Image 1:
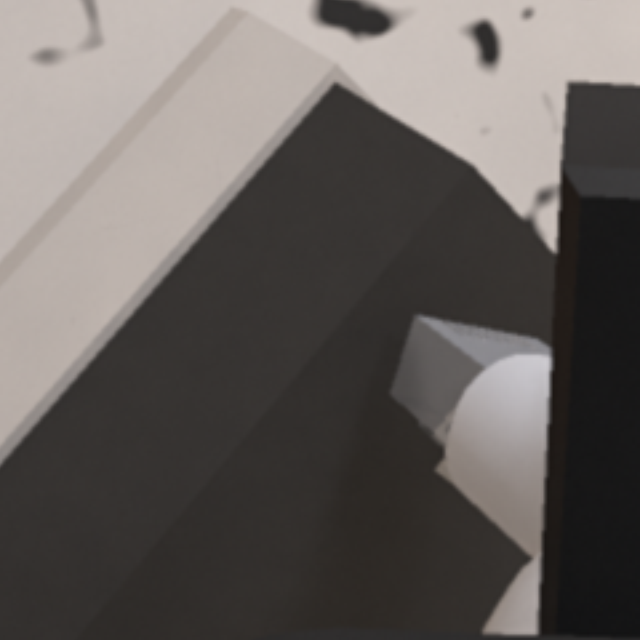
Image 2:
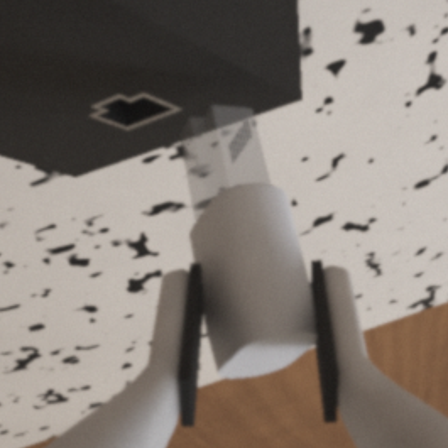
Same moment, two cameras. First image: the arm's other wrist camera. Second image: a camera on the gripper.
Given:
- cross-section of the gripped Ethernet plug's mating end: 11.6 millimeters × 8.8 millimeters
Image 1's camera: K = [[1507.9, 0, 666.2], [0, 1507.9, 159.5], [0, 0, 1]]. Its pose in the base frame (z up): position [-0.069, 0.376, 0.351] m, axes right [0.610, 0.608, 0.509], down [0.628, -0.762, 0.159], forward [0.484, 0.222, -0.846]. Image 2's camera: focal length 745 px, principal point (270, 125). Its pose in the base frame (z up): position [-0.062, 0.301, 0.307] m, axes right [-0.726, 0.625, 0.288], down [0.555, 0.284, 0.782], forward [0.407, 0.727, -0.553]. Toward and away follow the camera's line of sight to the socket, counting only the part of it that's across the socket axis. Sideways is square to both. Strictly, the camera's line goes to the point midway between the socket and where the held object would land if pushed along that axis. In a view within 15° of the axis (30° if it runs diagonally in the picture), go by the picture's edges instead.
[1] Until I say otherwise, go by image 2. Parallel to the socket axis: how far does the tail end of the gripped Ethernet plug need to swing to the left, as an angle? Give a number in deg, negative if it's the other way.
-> 10
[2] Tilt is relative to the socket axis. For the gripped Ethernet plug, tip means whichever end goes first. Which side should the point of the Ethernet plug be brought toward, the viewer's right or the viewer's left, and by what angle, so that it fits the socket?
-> The viewer's right, 10°
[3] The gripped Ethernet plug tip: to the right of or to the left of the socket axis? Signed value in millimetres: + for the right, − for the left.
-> 13.4
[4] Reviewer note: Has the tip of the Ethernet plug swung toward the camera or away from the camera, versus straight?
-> The tip has swung 12° away from the camera.
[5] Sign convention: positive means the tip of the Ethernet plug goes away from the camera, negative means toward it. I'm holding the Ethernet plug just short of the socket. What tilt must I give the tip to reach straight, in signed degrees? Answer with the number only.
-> -12
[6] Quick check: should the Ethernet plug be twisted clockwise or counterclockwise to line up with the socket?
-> clockwise
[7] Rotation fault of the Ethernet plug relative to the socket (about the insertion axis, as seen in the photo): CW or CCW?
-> CCW
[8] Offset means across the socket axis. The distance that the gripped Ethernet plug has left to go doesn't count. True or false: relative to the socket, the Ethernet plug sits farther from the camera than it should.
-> False
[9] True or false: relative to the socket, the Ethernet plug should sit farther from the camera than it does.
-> True
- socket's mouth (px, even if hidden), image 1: (500, 427)
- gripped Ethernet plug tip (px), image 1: (463, 364)
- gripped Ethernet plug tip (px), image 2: (217, 127)
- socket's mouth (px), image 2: (135, 112)
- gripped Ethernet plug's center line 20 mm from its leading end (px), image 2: (243, 244)
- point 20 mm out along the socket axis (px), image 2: (129, 227)
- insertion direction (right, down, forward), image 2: [-0.02, -0.92, 0.38]
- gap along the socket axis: 7.1 mm
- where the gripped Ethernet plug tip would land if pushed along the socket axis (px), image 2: (218, 86)
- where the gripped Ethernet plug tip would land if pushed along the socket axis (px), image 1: (413, 327)
